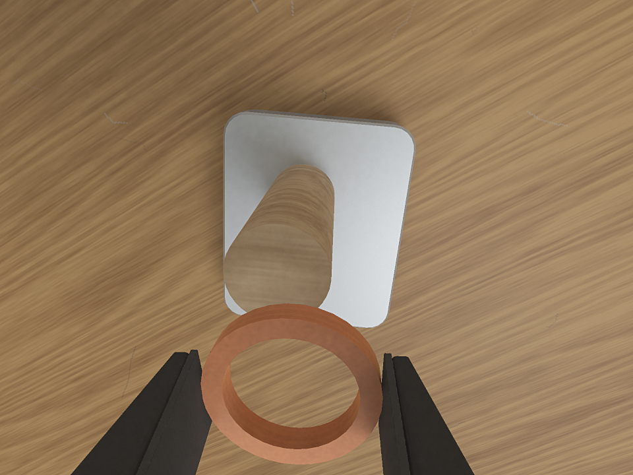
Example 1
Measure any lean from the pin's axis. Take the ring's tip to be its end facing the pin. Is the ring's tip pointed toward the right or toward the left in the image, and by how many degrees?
Toward the right, 2°

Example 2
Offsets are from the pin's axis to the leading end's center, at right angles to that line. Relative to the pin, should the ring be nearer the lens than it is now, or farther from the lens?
Nearer

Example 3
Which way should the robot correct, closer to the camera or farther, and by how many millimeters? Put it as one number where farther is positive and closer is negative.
-14.1 mm

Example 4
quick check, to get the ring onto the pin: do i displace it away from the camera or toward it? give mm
toward the camera, 14.1 mm

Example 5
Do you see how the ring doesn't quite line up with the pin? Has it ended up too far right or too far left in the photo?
It's ended up too far right.

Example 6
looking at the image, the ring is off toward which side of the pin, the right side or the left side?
the right side

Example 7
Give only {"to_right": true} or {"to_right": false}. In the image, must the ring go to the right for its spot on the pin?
{"to_right": false}
